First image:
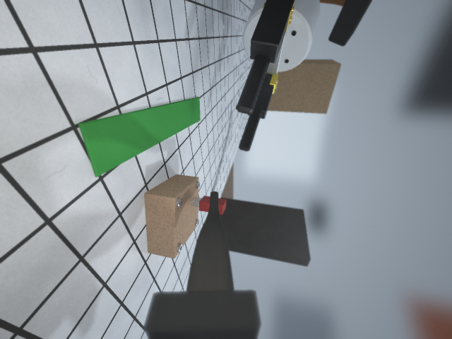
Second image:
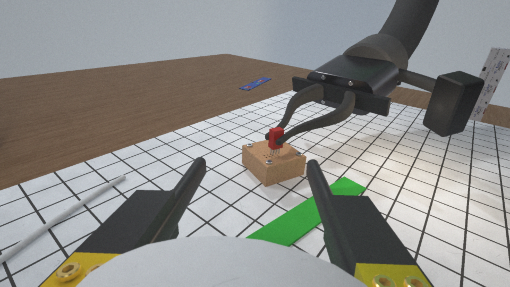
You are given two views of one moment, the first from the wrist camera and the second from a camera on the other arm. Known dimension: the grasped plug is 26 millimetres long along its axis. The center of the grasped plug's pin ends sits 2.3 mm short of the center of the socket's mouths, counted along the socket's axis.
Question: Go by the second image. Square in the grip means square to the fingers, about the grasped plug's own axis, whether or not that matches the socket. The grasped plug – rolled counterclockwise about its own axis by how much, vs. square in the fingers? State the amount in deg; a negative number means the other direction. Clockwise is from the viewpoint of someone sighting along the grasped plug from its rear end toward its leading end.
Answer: -14

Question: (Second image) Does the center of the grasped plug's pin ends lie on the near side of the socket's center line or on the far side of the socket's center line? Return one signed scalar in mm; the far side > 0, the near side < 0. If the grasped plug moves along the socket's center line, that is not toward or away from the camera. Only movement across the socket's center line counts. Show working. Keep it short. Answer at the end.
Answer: The second image: leading end at [274, 153], socket at [268, 155]
The first image: leading end at [193, 201], socket at [193, 200]
Let g be the gap along the axis, d the offset away from the second image's camera, and s the offset to the right in the second image
s ≈ 5.9 mm
In the second image it looks 2.8 mm out along the axis: 0.87 g + 0.5 d - 0.01 s = 2.8
In the first image it looks 0.6 mm across the axis (down is positive): 0.99 d - 0.16 s = 0.6
Solving: g = 2.4 mm, d = 1.6 mm
Answer: 1.6
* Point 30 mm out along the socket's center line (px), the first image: [228, 206]
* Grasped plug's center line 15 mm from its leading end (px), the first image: [211, 204]
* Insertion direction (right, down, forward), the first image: [-0.97, -0.11, 0.19]
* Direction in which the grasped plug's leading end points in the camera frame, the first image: [-0.97, -0.14, 0.18]
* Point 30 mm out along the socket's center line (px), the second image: [271, 127]
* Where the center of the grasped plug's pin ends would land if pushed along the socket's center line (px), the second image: [274, 155]
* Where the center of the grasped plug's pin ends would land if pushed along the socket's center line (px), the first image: [190, 201]

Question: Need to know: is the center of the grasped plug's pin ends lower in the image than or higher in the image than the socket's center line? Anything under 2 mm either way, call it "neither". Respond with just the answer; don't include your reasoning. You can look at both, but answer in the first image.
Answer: neither

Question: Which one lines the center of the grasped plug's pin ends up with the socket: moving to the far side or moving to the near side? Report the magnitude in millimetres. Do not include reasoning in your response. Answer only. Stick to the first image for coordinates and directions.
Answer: Far side, 6.1 mm

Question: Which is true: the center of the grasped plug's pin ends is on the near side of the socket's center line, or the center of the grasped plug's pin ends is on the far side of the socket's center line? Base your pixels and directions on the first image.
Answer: Near side
